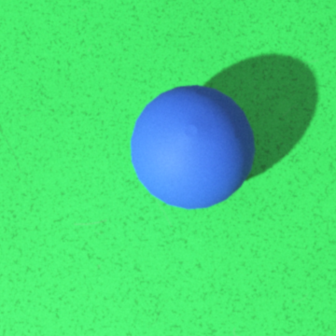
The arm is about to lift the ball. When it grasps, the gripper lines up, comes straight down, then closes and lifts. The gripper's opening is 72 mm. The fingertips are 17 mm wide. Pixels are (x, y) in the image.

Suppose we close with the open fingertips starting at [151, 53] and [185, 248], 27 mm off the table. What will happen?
It's held firmly, and lifts cleanly.
